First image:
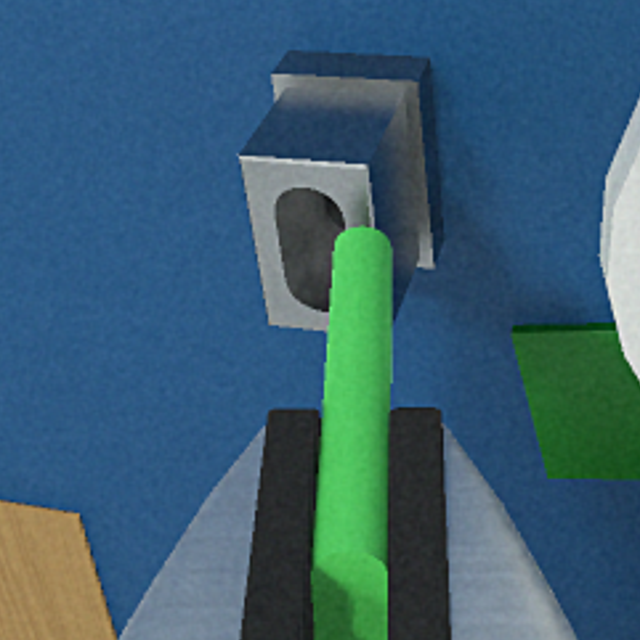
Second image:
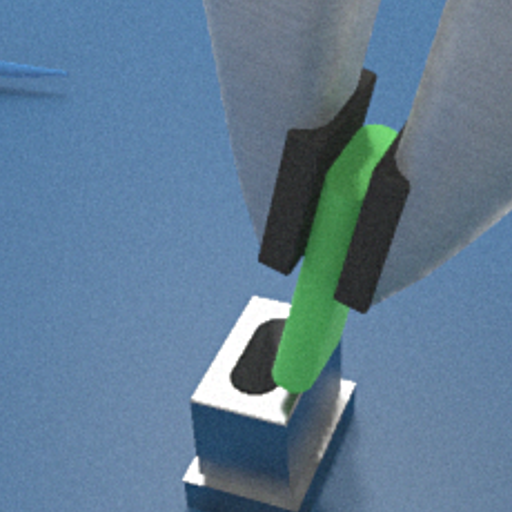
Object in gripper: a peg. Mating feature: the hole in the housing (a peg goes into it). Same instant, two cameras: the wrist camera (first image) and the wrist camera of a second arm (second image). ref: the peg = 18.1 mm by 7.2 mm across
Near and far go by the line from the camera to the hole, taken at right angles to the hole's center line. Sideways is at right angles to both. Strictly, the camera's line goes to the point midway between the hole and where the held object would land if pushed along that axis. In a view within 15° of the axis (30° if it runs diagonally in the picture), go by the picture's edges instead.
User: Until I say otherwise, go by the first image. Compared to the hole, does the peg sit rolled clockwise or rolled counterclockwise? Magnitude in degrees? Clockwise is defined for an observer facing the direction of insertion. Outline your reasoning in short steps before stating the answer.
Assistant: Across its tip, its midline runs from [335, 280] to [391, 280]
Matched to the hole, that would run from [335, 282] to [391, 278]
So it's rolled about 5° clockwise
Answer: clockwise, 5 deg
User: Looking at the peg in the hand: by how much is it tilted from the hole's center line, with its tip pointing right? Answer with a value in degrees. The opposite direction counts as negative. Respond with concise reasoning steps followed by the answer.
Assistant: Tip at [363, 280]
30 mm back along its center line: [356, 471]
If it were straight, that would be at [284, 455]
The difference has a component of 71.7 px right
At about 9.34 px/mm, that's 71.7 / 9.34 = 7.7 mm
Its rear end leans asin(7.7 / 30) = 15° that way, so its tip points left
Answer: -15
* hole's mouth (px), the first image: [314, 251]
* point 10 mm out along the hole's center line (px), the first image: [288, 299]
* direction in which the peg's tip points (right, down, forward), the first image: [0.00, -0.53, 0.85]
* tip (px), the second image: [307, 353]
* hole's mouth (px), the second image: [268, 355]
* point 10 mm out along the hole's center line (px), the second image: [265, 312]
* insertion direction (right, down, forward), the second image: [0.05, 0.83, 0.55]
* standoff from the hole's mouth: 3.7 mm
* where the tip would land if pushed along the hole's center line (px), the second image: [307, 369]
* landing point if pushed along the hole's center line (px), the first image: [371, 263]
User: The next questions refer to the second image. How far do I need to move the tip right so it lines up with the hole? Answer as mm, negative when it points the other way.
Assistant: -6.8
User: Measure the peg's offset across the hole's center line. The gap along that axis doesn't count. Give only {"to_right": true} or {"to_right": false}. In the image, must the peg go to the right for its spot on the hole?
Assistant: {"to_right": false}
